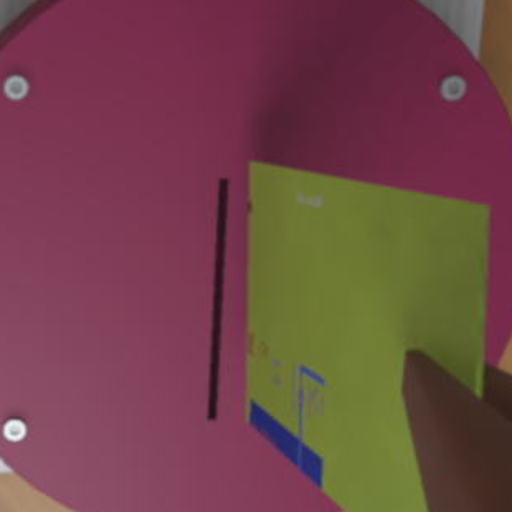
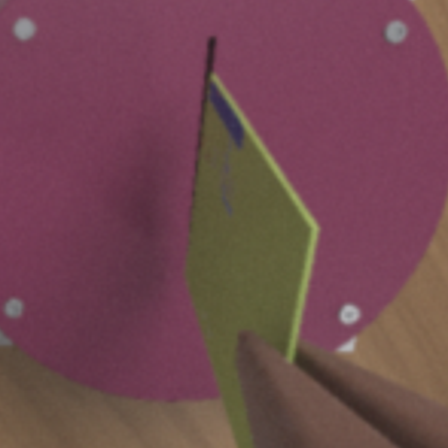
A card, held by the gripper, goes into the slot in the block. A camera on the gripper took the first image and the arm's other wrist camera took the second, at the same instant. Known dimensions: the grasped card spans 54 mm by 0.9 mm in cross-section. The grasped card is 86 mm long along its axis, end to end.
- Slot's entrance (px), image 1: (217, 302)
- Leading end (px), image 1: (249, 292)
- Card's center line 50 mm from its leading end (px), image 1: (355, 350)
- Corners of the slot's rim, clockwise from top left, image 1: (218, 179), (228, 179), (216, 418), (207, 418)
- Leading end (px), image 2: (198, 179)
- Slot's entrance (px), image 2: (201, 143)
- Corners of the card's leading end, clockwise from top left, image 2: (209, 79), (213, 79), (188, 270), (184, 270)
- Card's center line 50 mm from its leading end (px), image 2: (239, 274)
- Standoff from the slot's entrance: 12.6 mm
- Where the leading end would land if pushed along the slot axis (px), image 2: (185, 167)
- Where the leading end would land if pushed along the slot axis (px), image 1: (235, 274)

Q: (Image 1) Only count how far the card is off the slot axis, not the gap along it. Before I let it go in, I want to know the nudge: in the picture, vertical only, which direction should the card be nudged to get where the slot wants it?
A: Down

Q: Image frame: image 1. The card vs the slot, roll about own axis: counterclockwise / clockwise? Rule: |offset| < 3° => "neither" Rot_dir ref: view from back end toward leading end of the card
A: neither

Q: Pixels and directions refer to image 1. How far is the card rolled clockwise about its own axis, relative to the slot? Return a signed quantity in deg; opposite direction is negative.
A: 0

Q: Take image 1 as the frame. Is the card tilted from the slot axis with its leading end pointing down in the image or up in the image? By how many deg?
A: Down, 7°

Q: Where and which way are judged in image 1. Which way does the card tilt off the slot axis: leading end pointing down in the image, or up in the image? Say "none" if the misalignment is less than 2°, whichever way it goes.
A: Down

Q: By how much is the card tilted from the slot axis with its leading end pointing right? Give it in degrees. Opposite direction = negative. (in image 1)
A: -5

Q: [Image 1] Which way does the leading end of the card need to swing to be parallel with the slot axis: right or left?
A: Right

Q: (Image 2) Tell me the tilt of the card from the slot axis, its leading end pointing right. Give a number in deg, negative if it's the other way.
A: 5

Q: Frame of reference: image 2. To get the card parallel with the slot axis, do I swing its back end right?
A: Yes

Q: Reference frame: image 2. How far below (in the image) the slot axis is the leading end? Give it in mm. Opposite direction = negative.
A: 6.3
